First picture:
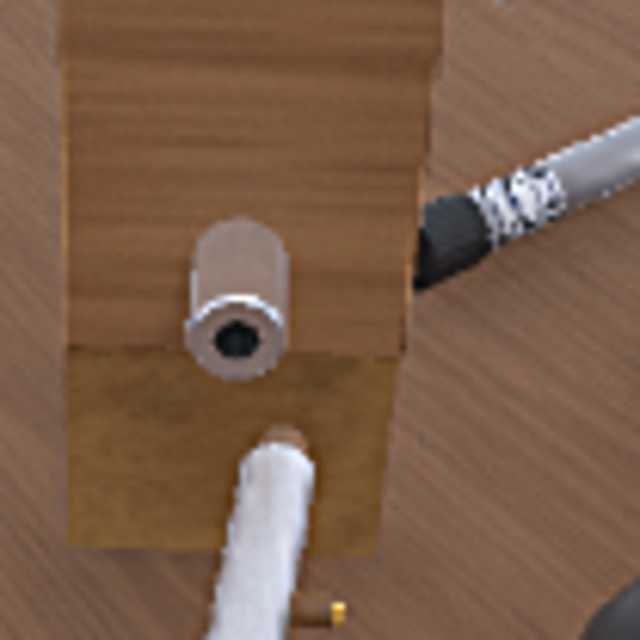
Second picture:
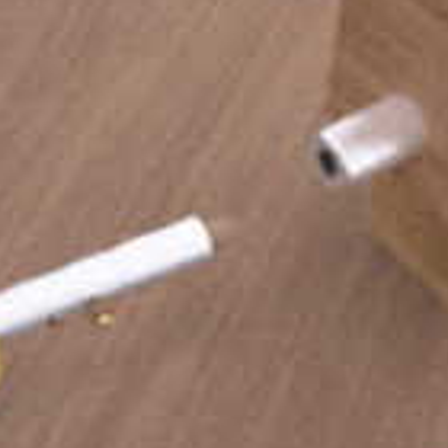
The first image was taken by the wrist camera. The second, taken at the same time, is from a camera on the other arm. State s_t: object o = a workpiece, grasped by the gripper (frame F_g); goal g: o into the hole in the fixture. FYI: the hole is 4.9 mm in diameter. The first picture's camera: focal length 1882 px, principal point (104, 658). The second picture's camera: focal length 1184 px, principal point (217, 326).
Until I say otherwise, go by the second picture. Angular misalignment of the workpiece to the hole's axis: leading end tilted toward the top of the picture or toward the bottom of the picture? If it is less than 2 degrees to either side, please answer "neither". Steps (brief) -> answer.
Leading end at (229, 227)
30 mm back along its center line: (57, 295)
If it were straight, that would be at (68, 311)
The difference has a component of 18.5 px toward the top of the picture
At about 6.68 px/mm, that's 18.5 / 6.68 = 2.8 mm
Its rear end leans asin(2.8 / 30) = 5° that way, so its leading end points toward the bottom of the picture
Final answer: down
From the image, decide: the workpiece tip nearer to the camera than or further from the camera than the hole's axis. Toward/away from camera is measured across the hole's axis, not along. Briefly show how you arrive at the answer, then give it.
The second picture: leading end at (229, 227), hole at (327, 163)
The first picture: leading end at (283, 443), hole at (237, 341)
Let g be the gap along the axis, d the offset away from the second picture's camera, and s the offset downward in the second picture
s ≈ 2.0 mm
In the second picture it looks 18.2 mm out along the axis: 0.86 g + 0.51 d = 18.2
In the first picture it looks 5.0 mm across the axis (right is positive): -0.6 d + 0.8 s = 5.0
Solving: g = 24.5 mm, d = -5.7 mm
Final answer: nearer
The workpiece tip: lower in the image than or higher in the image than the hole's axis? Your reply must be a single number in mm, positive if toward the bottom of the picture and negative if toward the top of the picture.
+2.0
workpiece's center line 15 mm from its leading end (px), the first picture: (266, 532)
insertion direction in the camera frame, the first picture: [0.07, -0.67, 0.74]
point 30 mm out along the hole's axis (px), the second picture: (183, 237)
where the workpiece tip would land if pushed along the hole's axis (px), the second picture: (347, 165)
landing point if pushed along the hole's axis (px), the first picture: (282, 315)
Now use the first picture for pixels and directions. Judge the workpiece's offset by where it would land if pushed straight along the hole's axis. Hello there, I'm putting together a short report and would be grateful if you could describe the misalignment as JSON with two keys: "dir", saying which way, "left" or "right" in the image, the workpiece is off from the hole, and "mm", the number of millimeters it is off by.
{"dir": "right", "mm": 5.0}
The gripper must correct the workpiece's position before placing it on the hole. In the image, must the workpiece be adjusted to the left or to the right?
To the left
